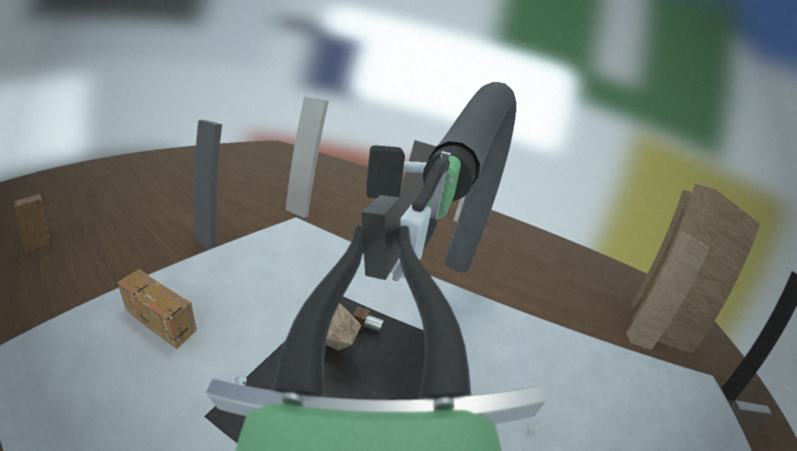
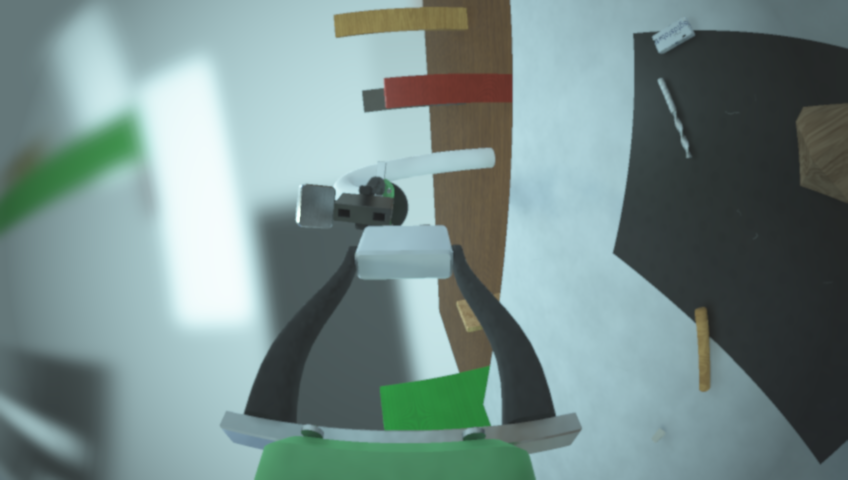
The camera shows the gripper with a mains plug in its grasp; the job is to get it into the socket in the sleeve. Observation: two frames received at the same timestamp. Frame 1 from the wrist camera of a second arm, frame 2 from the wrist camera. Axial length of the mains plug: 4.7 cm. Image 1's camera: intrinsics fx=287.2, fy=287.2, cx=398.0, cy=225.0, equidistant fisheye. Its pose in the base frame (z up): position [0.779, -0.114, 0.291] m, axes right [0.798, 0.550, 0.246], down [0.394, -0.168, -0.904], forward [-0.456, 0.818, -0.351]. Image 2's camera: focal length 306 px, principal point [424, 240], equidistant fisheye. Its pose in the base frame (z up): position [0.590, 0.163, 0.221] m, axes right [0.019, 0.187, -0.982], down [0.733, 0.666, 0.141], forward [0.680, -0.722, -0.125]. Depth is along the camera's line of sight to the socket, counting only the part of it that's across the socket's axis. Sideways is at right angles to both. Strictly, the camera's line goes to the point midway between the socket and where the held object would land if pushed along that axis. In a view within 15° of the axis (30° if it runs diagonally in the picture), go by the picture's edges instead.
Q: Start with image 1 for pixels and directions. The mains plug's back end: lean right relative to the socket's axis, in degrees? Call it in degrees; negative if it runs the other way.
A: 0
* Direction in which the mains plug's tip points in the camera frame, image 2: [-0.03, -0.42, 0.91]
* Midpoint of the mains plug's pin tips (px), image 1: [397, 263]
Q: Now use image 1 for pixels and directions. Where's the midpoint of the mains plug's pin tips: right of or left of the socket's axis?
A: Right
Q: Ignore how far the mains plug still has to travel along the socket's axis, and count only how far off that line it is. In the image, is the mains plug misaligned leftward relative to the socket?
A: No
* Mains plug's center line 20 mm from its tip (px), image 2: [405, 241]
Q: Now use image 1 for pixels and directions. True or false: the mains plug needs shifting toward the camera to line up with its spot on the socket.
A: True
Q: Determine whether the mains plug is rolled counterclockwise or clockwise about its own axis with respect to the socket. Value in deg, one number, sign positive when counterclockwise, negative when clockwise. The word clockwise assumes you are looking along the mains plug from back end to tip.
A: +8
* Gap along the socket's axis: 7.4 mm
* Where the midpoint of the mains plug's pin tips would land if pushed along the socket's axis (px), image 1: [393, 270]
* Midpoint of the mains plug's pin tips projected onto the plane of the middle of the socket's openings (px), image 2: [406, 222]
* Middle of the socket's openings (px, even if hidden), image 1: [390, 227]
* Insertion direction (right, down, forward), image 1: [-0.31, 0.41, -0.86]
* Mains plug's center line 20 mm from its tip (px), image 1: [406, 248]
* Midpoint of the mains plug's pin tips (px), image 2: [406, 227]
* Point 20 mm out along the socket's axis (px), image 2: [355, 227]
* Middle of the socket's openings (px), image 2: [361, 215]
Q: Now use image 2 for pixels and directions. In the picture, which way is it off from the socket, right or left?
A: right
